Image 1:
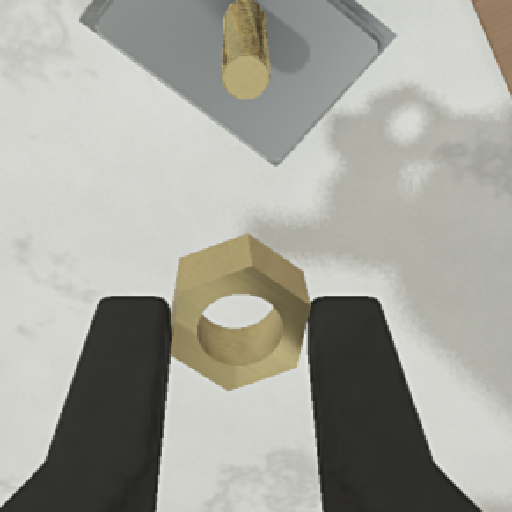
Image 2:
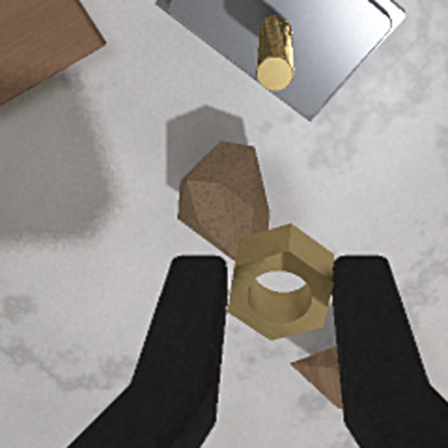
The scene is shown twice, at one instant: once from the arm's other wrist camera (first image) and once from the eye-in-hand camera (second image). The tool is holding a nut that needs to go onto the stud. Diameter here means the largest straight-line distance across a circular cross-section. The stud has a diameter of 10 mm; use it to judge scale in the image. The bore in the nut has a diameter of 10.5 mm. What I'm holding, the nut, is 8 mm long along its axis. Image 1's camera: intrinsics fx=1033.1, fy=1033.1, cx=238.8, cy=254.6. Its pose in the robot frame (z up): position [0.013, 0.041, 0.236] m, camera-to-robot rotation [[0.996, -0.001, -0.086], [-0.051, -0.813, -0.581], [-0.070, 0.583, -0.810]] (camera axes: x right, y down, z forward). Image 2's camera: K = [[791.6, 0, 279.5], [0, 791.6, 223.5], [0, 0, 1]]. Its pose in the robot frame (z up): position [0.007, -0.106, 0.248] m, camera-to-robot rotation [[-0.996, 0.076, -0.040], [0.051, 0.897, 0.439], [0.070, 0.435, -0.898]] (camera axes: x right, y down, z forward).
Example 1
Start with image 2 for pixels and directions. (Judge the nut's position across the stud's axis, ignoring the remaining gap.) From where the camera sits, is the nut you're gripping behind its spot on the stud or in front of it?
Behind

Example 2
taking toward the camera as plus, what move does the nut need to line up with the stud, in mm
+3.2 mm

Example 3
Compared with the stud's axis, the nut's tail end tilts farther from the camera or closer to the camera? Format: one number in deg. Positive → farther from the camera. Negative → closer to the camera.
+1
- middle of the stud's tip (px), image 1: (245, 77)
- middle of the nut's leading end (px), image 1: (236, 294)
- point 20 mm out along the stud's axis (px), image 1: (246, 116)
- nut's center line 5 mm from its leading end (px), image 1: (238, 315)
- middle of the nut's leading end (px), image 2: (282, 267)
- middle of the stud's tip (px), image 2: (274, 74)
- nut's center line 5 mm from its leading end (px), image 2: (280, 284)
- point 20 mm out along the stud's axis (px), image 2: (274, 103)
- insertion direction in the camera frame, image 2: [0.00, -0.51, 0.86]
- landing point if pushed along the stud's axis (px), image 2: (281, 86)
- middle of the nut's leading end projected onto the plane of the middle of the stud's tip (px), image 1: (237, 62)
